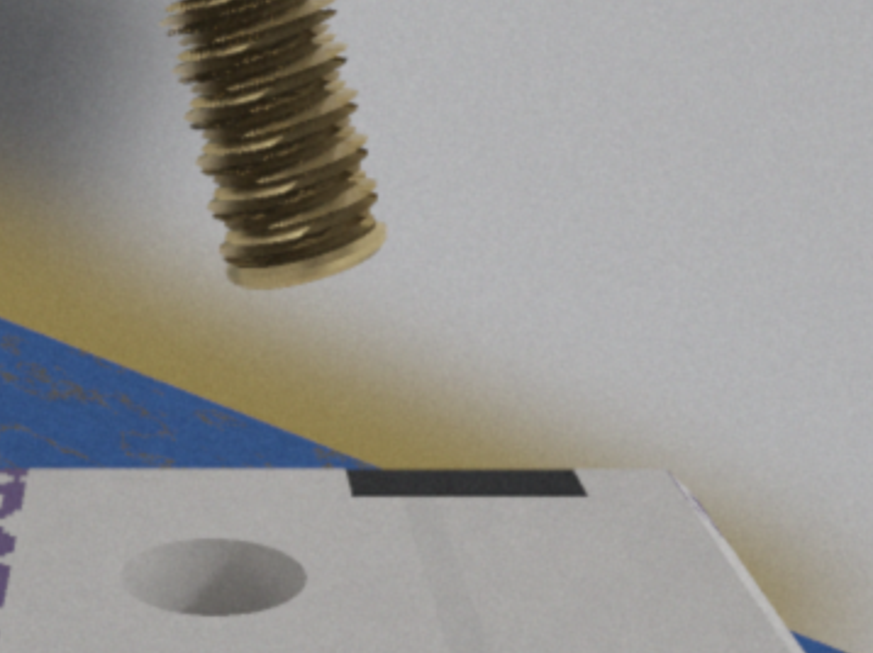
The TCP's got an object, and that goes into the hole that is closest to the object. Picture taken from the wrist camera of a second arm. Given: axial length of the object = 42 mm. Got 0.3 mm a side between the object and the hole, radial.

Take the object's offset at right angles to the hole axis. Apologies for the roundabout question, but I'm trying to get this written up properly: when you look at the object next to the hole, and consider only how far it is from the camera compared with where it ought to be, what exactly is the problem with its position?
It's too far from the camera

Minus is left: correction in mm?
-2.1 mm

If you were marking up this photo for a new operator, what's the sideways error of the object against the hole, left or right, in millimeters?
Right, 2.1 mm

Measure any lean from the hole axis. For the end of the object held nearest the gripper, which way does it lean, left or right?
left

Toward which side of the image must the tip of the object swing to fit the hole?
Left

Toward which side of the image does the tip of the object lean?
Right
